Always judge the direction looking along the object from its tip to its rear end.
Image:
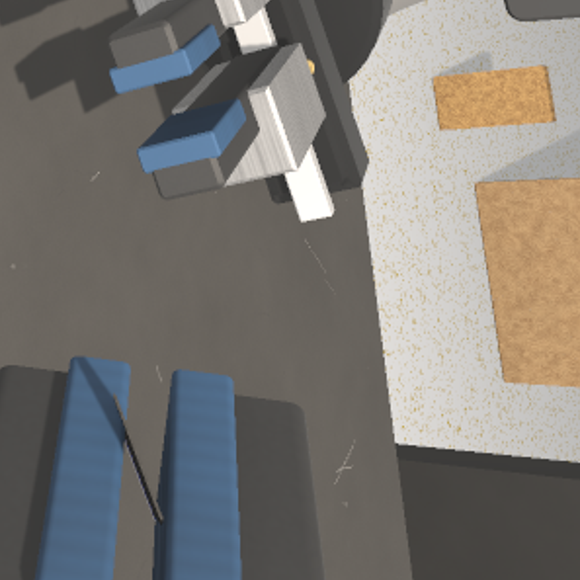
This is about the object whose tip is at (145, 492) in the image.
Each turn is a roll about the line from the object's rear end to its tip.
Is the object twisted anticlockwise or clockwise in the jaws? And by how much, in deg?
clockwise, 29°
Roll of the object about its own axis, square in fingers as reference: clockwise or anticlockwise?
clockwise
